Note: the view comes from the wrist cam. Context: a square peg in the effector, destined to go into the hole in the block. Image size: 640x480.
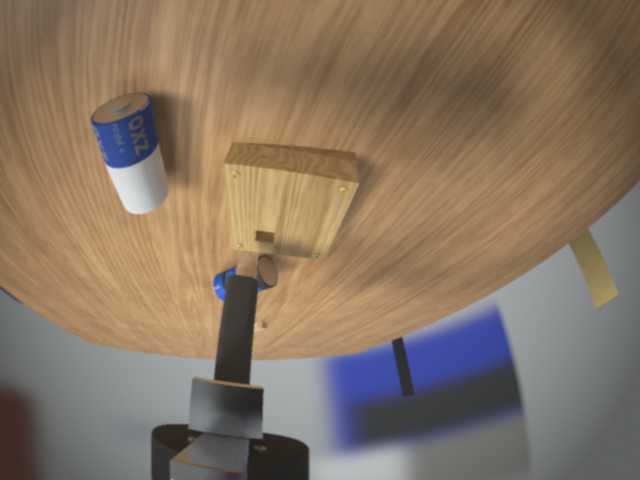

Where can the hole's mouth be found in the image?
(264, 236)

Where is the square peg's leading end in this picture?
(249, 256)

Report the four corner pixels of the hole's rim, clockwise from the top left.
(255, 230), (274, 232), (273, 243), (255, 240)

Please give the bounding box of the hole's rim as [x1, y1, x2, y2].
[255, 230, 274, 243]

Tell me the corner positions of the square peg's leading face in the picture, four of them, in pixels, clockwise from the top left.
(240, 250), (258, 253), (257, 262), (240, 259)

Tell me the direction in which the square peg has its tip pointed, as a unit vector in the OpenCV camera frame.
[0.00, -0.83, 0.56]

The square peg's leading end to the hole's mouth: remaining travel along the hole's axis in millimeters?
12.0 mm

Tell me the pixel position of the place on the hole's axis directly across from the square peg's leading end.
(261, 254)

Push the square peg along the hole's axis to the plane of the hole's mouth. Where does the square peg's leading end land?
(252, 239)

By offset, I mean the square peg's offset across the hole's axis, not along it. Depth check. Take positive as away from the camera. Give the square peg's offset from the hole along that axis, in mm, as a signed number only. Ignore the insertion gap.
+4.4

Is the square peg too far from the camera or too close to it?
Too far from the camera, by 4.4 mm.

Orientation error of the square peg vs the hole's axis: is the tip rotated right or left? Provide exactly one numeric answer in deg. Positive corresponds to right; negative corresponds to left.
0

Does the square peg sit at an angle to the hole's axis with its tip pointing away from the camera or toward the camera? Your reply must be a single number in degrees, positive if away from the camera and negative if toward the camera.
0

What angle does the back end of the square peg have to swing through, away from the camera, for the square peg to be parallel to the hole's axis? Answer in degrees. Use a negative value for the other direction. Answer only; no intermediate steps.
0
